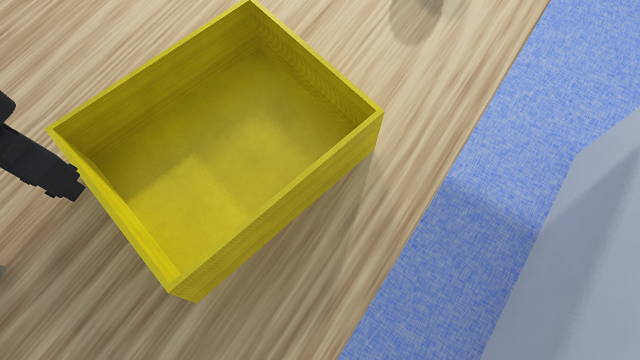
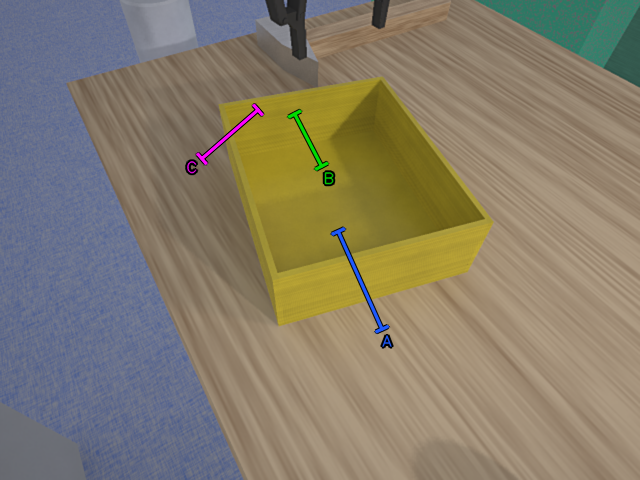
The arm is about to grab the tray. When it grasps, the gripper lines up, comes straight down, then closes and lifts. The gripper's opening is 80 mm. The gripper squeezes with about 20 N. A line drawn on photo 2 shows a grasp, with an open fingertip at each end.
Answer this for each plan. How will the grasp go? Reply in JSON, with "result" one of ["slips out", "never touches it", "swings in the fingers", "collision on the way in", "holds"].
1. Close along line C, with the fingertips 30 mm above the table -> {"result": "slips out"}
